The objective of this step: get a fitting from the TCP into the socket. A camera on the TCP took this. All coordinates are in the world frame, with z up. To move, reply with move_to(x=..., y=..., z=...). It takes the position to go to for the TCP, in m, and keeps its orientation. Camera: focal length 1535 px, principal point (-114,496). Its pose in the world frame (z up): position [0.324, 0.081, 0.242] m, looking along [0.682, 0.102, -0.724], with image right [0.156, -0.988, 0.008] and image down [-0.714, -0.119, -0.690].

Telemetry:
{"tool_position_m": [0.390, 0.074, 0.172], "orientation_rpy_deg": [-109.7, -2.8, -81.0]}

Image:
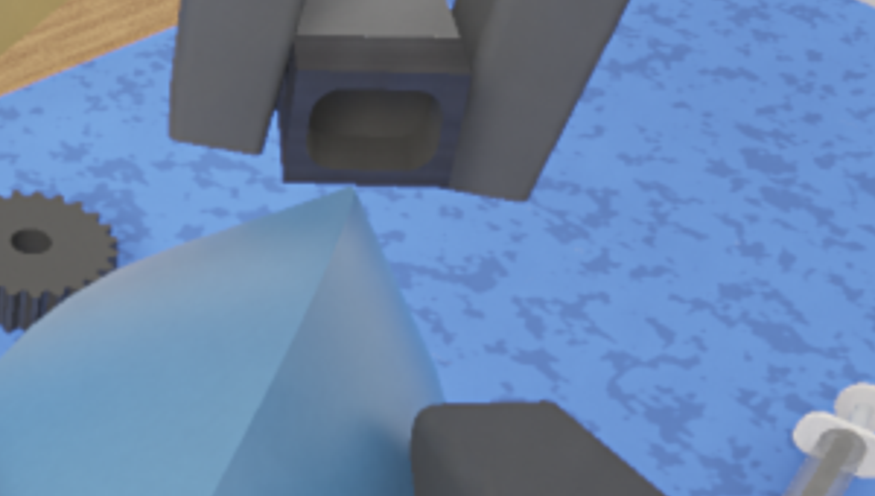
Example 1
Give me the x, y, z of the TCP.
[0.390, 0.074, 0.172]
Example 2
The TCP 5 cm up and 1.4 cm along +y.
move_to(x=0.390, y=0.088, z=0.222)
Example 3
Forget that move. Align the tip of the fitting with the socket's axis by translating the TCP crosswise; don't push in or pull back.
move_to(x=0.390, y=0.068, z=0.173)
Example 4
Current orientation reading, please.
[-109.7, -2.8, -81.0]
